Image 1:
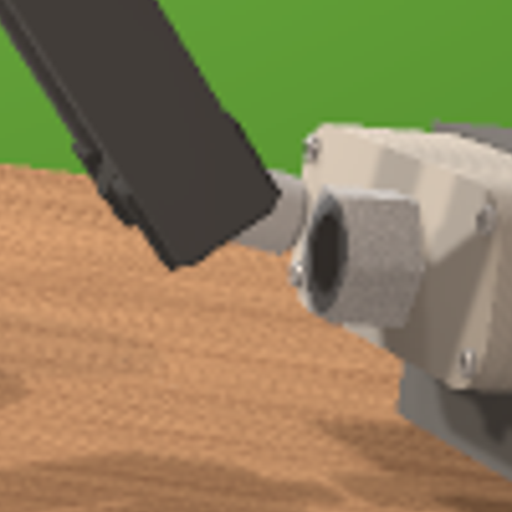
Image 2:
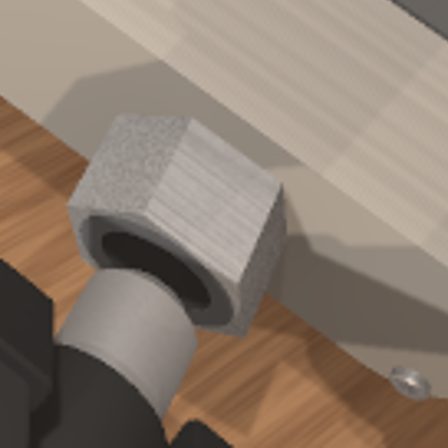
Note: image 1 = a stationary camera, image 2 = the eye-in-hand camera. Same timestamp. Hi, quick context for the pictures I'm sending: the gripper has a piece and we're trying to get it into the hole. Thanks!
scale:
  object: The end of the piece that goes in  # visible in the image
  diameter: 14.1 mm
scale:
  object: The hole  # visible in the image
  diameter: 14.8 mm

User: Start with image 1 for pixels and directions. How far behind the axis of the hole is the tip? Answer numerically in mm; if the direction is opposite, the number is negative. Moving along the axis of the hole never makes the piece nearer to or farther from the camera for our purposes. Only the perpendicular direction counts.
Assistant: 0
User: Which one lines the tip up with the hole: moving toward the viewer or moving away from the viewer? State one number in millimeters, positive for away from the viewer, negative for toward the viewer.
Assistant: 0
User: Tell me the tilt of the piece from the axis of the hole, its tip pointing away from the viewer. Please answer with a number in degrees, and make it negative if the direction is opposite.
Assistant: -3
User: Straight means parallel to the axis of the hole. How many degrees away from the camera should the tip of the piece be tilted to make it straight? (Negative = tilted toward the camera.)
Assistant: 3°
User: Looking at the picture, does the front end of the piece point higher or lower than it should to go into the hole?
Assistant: lower
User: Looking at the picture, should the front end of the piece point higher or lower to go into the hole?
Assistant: higher
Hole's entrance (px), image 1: [326, 254]
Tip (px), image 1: [299, 219]
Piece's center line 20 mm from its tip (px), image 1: [194, 189]
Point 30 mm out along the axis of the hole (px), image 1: [165, 242]
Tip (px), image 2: [148, 302]
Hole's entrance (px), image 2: [154, 271]
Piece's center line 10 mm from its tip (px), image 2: [109, 375]
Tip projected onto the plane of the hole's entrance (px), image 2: [169, 258]
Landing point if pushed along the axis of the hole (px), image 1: [329, 221]
